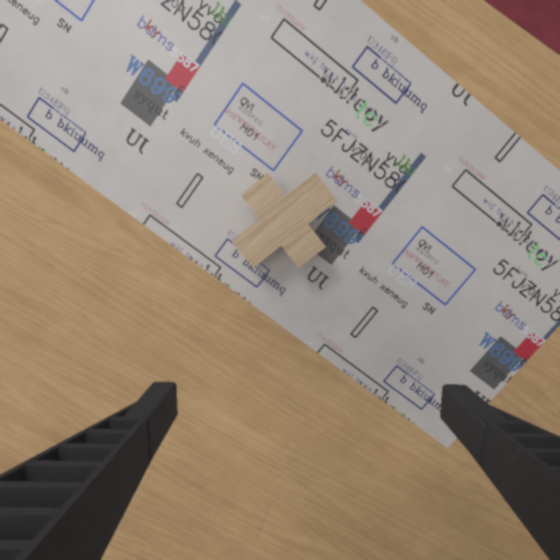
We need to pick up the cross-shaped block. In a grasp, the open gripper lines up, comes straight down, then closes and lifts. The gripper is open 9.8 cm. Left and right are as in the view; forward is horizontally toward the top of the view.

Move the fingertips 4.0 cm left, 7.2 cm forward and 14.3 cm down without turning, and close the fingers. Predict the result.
A finger hits the cross-shaped block on the way in.

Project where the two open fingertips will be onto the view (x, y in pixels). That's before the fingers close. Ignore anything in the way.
[179, 218] and [306, 219]
